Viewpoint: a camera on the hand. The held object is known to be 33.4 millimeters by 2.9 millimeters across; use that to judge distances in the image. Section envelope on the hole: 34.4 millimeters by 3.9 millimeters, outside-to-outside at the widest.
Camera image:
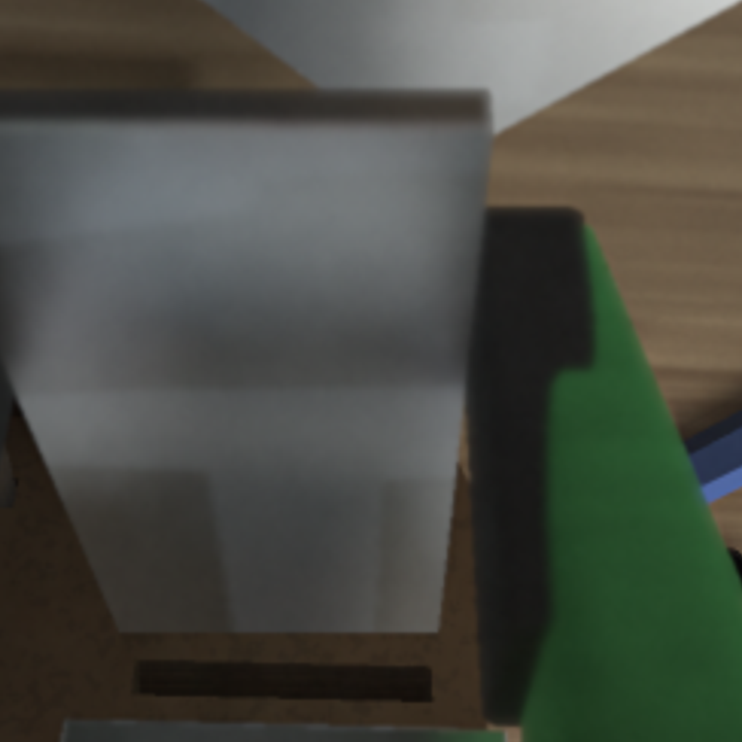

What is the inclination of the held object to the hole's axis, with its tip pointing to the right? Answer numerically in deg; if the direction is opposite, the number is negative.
4

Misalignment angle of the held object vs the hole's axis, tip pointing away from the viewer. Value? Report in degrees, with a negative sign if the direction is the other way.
2

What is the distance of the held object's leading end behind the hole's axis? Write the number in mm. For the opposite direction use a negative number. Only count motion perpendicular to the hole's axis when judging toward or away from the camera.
0.5

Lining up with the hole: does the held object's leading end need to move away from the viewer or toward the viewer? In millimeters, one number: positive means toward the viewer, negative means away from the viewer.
0.5

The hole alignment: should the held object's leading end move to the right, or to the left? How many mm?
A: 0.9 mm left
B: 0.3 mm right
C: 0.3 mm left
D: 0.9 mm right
D

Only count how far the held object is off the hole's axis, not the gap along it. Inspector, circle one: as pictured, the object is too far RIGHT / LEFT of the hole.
Left

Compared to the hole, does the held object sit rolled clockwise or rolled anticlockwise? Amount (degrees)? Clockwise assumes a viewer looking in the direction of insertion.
0°
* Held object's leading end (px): x=279, y=618
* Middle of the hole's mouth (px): x=283, y=680
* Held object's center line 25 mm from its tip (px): x=264, y=523
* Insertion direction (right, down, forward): [-0.08, 0.71, 0.70]
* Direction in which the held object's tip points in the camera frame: [0.00, 0.69, 0.73]
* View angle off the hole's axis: 18°
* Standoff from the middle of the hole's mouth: 16.9 mm
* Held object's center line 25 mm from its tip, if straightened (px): x=286, y=513
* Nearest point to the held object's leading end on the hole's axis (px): x=287, y=624
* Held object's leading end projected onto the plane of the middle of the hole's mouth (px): x=276, y=675
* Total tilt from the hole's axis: 5°
